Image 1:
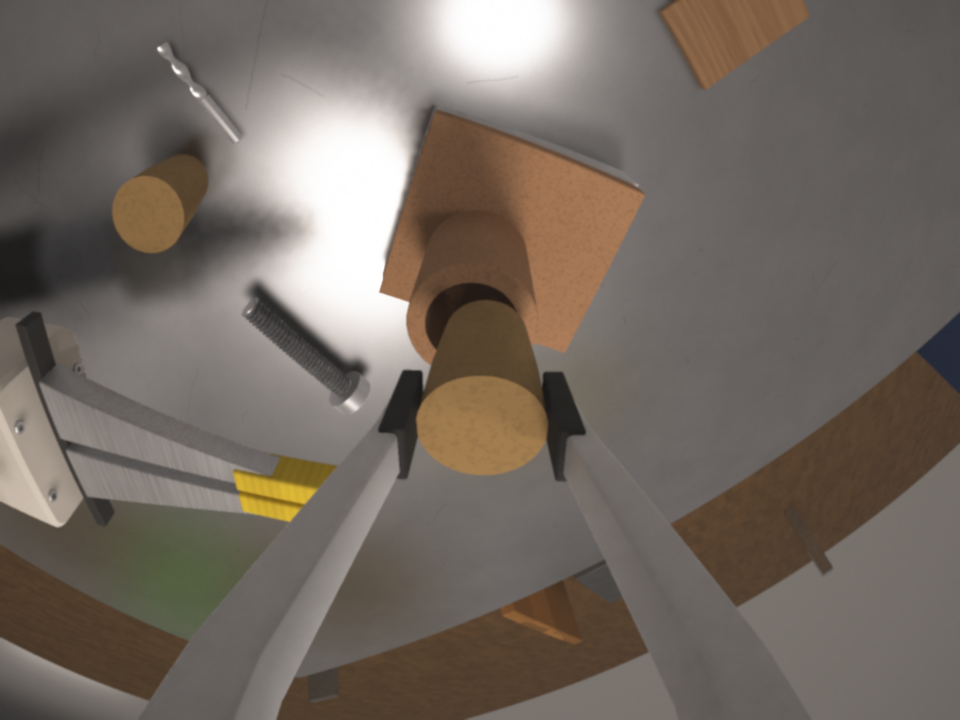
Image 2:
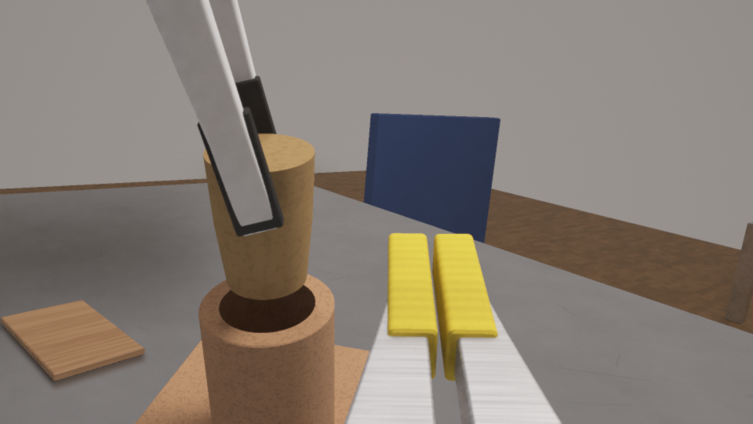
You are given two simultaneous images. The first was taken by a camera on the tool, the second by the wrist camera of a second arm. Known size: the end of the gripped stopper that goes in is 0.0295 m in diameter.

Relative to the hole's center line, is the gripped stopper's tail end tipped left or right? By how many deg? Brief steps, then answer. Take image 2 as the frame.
Leading end at x=267, y=276
10 mm back along its center line: x=265, y=249
If it were straight, that would be at x=265, y=249
The difference has a component of 0.0 px left
At about 3.27 px/mm, that's 0.0 / 3.27 = 0.0 mm
Its tail end leans asin(0.0 / 10) = 0° that way
Answer: 0°

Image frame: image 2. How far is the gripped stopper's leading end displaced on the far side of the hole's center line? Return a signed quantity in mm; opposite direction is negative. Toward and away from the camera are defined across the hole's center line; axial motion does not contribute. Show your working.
Image 2: leading end at x=267, y=276, hole at x=267, y=303
Image 1: leading end at x=486, y=337, hole at x=471, y=325
Let g be the gap along the axis, d the offset away from image 2's camera, and s the offset to the right in image 2
s ≈ 0.3 mm
In image 2 it looks 8.4 mm out along the axis: 0.82 g + 0.57 d = 8.4
In image 1 it looks 4.6 mm across the axis (right is positive): 0.99 d + 0.15 s = 4.6
Solving: g = 7.0 mm, d = 4.6 mm
Answer: +4.6

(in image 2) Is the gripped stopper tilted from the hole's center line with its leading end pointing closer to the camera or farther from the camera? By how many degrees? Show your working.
Leading end at x=267, y=276
10 mm back along its center line: x=265, y=249
If it were straight, that would be at x=265, y=249
The difference has a component of 0.2 px closer to the camera
At about 1.58 px/mm, that's 0.2 / 1.58 = 0.1 mm
Its tail end leans asin(0.1 / 10) = 1° that way, so its leading end points farther from the camera
Answer: 1° farther
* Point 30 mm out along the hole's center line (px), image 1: x=468, y=381
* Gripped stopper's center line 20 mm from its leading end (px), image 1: x=484, y=374
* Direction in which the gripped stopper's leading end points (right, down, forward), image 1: [0.03, -0.55, 0.83]
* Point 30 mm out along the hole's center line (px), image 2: x=262, y=218
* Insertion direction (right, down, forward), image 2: [-0.04, 0.90, 0.44]
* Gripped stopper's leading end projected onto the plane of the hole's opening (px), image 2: x=268, y=295
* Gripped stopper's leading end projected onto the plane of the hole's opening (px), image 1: x=486, y=325
